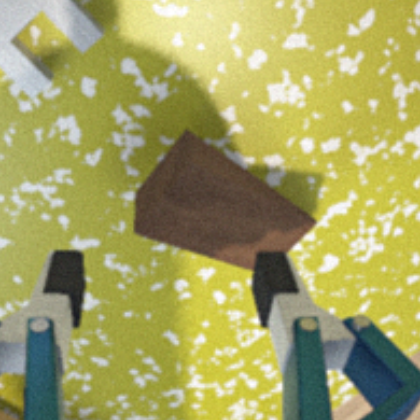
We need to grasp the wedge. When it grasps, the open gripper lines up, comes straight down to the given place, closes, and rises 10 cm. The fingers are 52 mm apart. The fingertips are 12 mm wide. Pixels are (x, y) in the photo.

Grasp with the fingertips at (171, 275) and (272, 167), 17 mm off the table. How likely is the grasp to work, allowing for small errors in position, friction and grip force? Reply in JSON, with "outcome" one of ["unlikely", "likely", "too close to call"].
{"outcome": "too close to call"}
